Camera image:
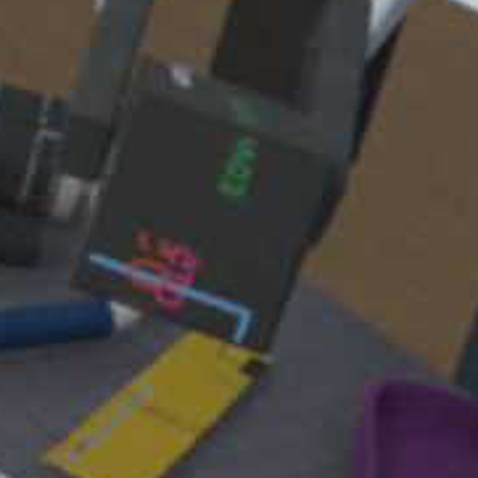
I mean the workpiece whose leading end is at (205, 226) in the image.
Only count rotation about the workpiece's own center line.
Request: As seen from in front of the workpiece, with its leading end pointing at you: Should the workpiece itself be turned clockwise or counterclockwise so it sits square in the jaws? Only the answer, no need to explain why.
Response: Counterclockwise

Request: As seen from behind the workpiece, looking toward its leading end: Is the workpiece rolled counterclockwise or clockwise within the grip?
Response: Counterclockwise

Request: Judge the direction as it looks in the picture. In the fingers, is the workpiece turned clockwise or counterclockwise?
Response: Clockwise

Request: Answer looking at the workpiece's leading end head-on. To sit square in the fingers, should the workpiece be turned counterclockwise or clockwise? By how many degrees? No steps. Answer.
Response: 4° counterclockwise
